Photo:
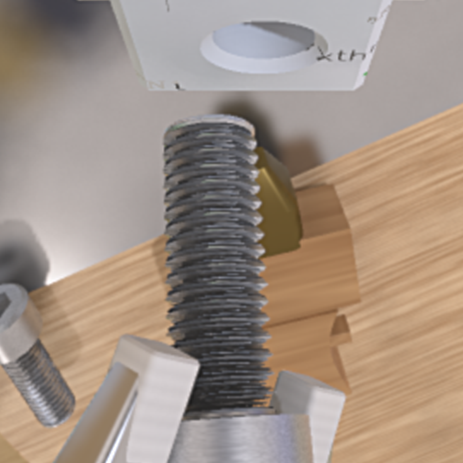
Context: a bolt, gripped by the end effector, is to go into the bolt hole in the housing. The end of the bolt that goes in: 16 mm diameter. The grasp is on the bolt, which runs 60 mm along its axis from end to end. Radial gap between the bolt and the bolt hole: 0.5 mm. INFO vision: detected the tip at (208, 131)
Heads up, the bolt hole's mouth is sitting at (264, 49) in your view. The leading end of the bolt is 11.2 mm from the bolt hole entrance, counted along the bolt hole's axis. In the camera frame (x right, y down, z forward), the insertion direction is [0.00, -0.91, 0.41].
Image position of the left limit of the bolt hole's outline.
(212, 48)
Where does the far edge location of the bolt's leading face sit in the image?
(210, 146)
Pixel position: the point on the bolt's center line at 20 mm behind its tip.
(214, 250)
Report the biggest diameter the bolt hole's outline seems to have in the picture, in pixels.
103
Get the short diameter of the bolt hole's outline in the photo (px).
42
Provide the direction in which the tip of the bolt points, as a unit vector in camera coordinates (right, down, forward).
[-0.07, -0.88, 0.46]
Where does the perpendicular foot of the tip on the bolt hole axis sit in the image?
(264, 113)
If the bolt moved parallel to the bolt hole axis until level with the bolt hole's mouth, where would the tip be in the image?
(210, 70)
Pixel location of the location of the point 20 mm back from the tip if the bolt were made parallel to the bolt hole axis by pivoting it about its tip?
(206, 252)
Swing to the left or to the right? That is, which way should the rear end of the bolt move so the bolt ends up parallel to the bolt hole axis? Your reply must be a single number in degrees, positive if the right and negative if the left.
-3.9
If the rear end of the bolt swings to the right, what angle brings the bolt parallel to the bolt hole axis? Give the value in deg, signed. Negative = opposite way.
-3.9
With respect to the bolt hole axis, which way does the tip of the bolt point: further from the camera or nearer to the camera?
further
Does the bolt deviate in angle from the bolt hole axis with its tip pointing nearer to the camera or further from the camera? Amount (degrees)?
3.7° further
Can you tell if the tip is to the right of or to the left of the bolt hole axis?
left
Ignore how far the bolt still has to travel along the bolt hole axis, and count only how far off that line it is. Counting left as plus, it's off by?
9.1 mm
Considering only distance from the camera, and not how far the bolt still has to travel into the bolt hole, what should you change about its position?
Move it closer to the camera
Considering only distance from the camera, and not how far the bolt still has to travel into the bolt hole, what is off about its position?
It is too far from the camera
